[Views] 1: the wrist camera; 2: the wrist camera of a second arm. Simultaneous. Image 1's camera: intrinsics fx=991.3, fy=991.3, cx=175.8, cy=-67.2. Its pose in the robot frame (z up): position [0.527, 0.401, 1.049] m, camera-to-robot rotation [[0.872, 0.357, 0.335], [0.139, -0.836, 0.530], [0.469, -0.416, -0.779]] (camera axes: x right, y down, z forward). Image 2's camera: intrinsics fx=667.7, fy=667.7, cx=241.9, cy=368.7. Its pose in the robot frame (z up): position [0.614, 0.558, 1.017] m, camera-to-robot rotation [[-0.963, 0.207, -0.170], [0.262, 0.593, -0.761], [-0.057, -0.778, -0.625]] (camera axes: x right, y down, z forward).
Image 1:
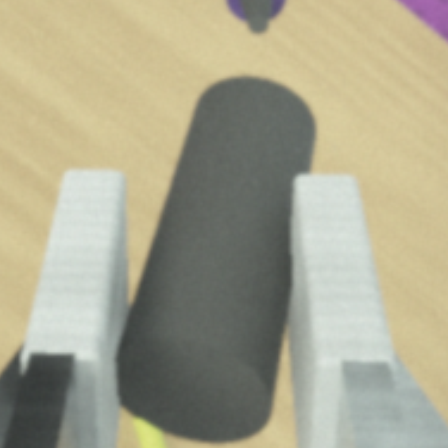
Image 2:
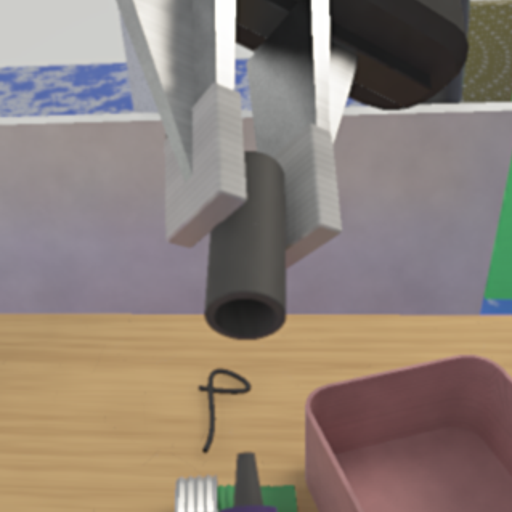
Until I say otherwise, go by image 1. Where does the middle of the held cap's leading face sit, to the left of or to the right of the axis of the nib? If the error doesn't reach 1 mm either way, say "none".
Left

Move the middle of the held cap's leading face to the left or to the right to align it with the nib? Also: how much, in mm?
1.5 mm right

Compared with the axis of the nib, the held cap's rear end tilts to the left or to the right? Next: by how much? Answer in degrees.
11.8° left

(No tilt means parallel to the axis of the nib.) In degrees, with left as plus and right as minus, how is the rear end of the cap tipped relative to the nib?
+11.8°

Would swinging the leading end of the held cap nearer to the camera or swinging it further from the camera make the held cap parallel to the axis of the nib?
Further

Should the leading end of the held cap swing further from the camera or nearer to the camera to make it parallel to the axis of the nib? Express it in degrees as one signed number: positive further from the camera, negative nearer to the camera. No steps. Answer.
8.3
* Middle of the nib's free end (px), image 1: [258, 25]
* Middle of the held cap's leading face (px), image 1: [255, 123]
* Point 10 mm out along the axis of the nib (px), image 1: [261, 56]
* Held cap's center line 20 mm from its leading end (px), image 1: [227, 239]
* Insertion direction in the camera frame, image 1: [0.04, -0.38, 0.92]
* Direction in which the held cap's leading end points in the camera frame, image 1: [0.23, -0.51, 0.83]
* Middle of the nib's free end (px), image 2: [245, 453]
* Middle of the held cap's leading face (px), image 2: [245, 317]
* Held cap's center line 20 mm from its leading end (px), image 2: [247, 243]
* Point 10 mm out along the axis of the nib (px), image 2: [243, 401]
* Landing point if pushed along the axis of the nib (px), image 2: [252, 454]
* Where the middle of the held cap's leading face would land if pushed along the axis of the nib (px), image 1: [248, 25]

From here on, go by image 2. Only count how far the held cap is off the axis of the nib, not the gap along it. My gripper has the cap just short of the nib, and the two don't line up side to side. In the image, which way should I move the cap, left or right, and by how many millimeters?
Left, 1.2 mm

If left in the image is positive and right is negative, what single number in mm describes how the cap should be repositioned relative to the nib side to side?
+1.2 mm
